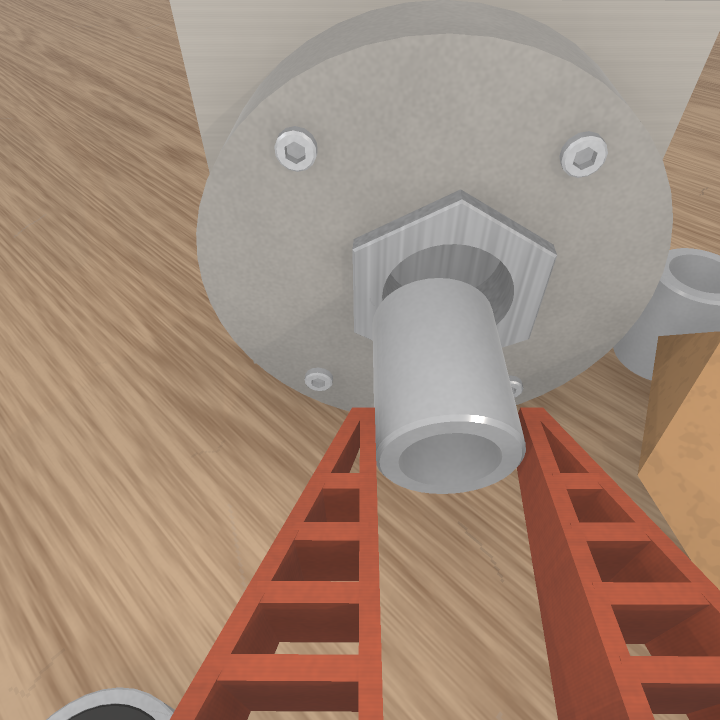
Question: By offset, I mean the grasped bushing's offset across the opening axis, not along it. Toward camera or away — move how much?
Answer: 1.9 mm toward the camera.
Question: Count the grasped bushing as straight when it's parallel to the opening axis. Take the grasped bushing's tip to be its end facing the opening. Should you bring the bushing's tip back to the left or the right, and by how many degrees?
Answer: The right, 3°
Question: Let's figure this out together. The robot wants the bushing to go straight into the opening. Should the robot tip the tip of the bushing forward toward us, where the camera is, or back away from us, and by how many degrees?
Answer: Back away from us, 2 degrees.
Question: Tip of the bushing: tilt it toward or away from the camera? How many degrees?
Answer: Away, 2°
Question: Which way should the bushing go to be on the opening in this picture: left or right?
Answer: right
